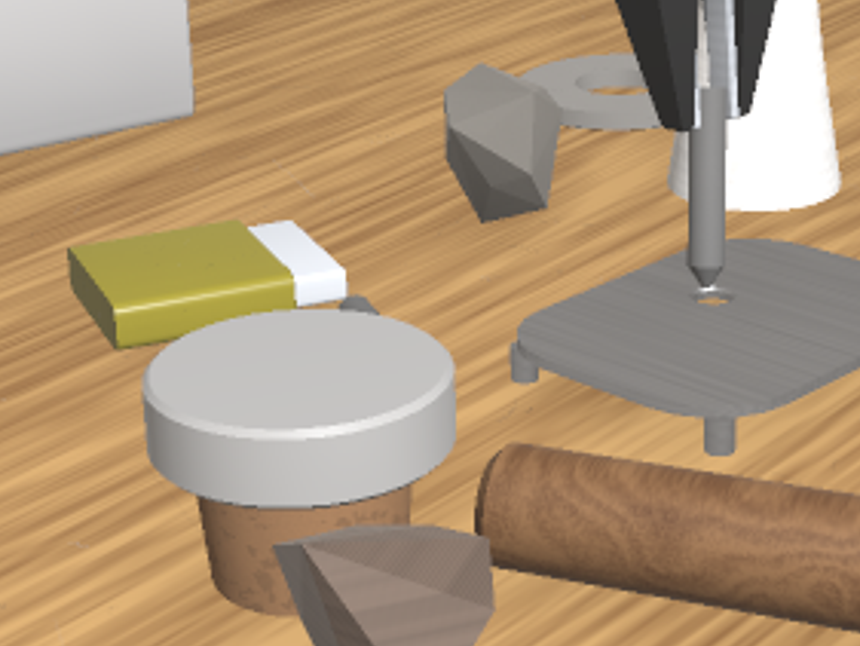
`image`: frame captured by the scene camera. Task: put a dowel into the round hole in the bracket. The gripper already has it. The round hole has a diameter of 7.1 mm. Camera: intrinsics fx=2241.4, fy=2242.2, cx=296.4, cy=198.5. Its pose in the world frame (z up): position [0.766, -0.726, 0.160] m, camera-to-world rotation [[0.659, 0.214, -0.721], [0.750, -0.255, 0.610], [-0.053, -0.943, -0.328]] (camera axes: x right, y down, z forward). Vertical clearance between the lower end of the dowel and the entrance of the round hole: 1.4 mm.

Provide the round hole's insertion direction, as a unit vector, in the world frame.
[0.00, 0.00, -1.00]

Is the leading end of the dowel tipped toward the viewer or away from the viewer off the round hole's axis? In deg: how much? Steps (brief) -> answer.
If it were straight, the dowel would be seen about 68° from end-on
It's seen about 83° from end-on
Its rear end leans 83 - 68 = 15° away from the viewer, so its leading end points toward the viewer
Answer: Toward, 15 degrees

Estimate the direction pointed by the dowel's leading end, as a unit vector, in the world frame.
[0.16, -0.20, -0.97]

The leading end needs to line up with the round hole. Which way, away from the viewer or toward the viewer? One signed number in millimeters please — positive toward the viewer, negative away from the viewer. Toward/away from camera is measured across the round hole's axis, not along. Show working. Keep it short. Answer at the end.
Leading end at (706, 287), round hole at (712, 295)
Gap along the axis ≈ 1.4 mm
Pushed straight in, it lands at (705, 294)
Its miss has a component of 0.7 px away from the viewer
Scale that way ≈ 2.08 px/mm
Offset = 0.7 / 2.08 = 0.3 mm
Answer: 0.3

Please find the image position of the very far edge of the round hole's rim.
(712, 288)

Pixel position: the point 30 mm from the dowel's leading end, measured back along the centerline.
(707, 119)

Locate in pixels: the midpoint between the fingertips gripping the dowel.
(706, 122)

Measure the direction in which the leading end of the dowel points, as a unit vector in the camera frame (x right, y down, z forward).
[0.01, 1.00, 0.08]

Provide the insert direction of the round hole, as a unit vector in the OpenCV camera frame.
[0.05, 0.94, 0.33]

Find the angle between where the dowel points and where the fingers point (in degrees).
12 degrees

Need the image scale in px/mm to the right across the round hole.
5.7
